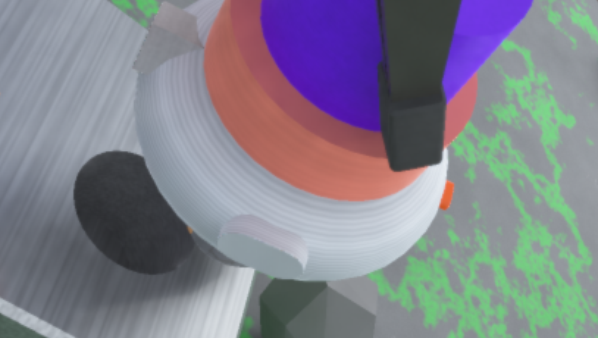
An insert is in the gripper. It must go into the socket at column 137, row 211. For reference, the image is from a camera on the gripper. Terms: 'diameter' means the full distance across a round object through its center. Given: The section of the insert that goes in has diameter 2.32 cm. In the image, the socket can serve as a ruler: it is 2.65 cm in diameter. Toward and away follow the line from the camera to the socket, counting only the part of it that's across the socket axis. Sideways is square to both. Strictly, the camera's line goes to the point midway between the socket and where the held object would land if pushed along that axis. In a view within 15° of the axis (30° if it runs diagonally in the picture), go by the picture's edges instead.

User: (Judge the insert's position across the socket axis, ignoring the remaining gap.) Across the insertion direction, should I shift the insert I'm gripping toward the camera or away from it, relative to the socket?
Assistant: I should shift it toward the camera.
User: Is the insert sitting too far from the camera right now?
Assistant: Yes
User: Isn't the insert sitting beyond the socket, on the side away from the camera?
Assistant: Yes
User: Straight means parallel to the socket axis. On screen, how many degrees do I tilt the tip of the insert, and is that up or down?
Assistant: 11°, up
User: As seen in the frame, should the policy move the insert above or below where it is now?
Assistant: Above
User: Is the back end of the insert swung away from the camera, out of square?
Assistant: No
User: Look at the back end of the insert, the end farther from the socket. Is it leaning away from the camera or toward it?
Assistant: Toward it
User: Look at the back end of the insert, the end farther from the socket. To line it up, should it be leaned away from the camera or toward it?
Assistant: Away
